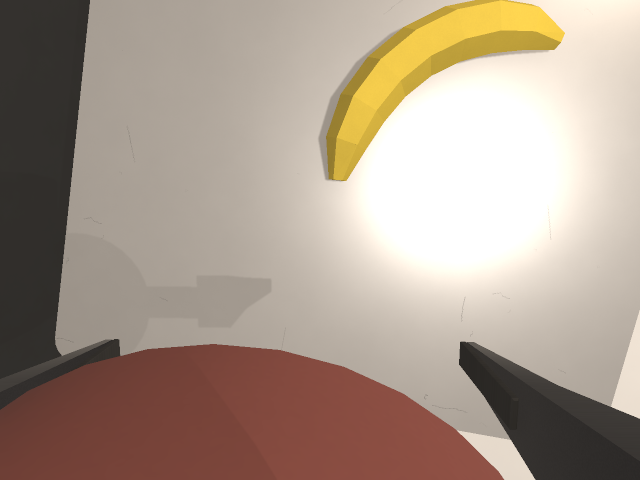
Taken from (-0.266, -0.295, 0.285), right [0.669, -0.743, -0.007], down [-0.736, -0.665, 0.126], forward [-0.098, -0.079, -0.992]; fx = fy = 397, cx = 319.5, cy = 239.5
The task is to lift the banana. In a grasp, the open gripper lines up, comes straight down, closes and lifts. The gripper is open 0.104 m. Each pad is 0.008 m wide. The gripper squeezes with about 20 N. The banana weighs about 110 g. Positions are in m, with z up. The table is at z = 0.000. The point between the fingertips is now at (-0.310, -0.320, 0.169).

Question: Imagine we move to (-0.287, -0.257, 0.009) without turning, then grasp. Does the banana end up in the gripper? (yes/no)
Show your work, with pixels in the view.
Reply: Open fingertips: (187, 174) and (338, 175)
Their height above the table: 0.009 m
Way in: a finger hits the banana at (340, 170).
Answer: no
